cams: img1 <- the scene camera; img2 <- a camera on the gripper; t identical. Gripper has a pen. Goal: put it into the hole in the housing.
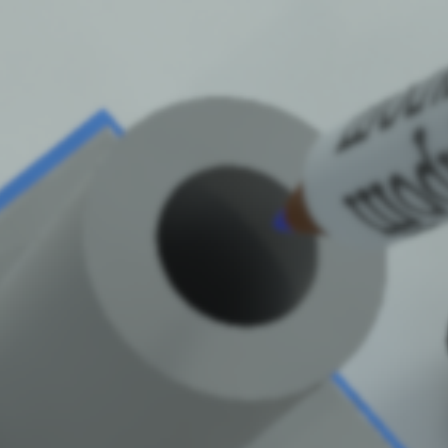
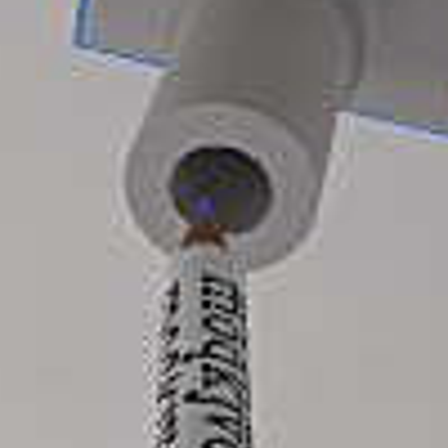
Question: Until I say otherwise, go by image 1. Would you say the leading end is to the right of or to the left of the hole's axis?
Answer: Right

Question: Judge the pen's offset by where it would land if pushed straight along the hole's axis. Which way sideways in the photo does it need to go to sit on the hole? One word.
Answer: left

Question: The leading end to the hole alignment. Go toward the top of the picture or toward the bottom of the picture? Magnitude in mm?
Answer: 0.3 mm down

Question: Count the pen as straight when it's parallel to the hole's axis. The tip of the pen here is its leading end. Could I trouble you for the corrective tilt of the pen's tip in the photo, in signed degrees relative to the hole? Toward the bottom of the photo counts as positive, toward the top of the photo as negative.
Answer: +11°

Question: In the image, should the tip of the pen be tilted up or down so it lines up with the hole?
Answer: down
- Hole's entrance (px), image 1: (238, 245)
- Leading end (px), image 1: (280, 223)
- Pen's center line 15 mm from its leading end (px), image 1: (355, 189)
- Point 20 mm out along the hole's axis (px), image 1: (342, 139)
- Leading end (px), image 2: (203, 201)
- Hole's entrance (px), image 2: (220, 191)
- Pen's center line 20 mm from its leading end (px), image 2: (203, 296)
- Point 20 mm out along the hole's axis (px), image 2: (187, 298)
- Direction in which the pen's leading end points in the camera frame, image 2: [0.00, -0.46, 0.89]
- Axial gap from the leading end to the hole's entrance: 4.0 mm
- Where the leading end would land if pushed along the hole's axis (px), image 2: (210, 181)
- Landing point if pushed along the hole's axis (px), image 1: (260, 243)

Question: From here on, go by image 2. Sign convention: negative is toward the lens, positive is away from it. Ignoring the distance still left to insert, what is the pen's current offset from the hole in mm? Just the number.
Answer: -0.7

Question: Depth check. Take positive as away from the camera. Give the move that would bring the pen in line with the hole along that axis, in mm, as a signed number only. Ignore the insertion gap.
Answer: +0.7
